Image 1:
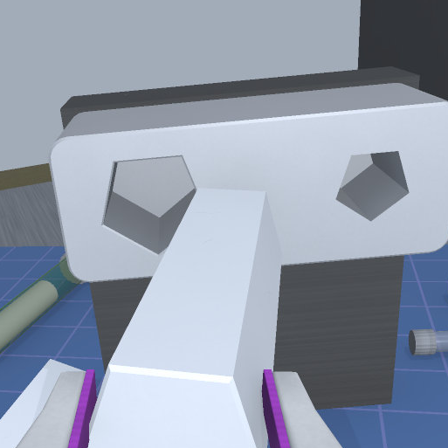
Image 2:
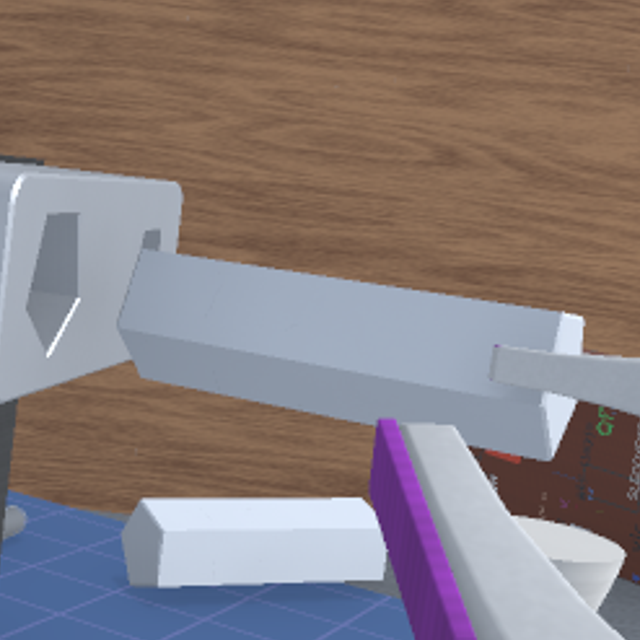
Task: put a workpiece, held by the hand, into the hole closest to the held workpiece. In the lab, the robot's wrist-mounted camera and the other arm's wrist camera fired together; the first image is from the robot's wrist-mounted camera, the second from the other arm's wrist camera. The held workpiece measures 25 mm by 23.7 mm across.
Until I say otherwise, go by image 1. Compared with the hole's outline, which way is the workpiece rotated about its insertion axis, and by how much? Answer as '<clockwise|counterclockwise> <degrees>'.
clockwise 5
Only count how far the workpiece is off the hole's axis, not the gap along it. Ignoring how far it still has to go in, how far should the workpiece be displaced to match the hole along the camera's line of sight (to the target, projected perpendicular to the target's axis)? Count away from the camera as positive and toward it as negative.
-5 mm
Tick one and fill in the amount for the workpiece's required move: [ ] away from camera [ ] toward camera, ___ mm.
Toward camera, 5 mm
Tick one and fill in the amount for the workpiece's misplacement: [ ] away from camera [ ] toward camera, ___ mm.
Away from camera, 5 mm
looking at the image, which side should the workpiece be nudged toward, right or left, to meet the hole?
left
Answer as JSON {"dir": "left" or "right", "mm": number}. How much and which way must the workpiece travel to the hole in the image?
{"dir": "left", "mm": 18}
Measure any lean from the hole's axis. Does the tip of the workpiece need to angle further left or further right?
Further left
